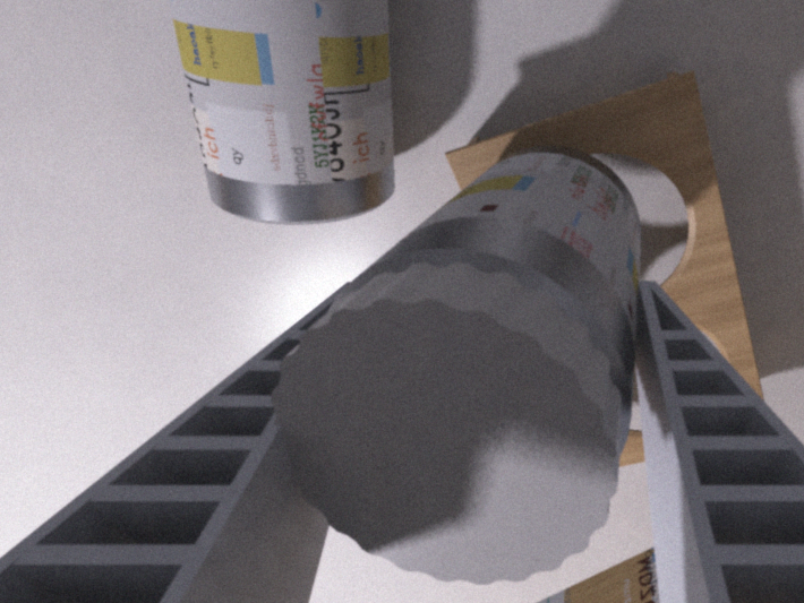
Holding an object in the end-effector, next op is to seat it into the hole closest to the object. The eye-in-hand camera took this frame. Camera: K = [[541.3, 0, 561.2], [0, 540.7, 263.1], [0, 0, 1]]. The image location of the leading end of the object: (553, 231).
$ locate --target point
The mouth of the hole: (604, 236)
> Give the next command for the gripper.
Swing the object's tail end 7 degrees right and 5 degrees away from the camera, pivoting on its leading end. Shift the object 16.6 mm right and 6.2 mm away from the camera. Then slide it straight in.
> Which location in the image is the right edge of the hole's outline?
(689, 237)
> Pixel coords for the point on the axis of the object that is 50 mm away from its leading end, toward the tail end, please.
(516, 304)
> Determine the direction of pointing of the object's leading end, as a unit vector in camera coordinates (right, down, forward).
[0.15, -0.38, 0.91]
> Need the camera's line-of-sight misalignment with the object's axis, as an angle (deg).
22 degrees
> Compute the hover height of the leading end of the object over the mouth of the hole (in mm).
10.5 mm
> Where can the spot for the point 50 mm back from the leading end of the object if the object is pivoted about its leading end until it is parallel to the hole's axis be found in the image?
(542, 321)
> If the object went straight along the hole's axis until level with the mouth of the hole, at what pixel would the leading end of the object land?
(554, 218)
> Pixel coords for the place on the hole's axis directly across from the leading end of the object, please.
(605, 250)
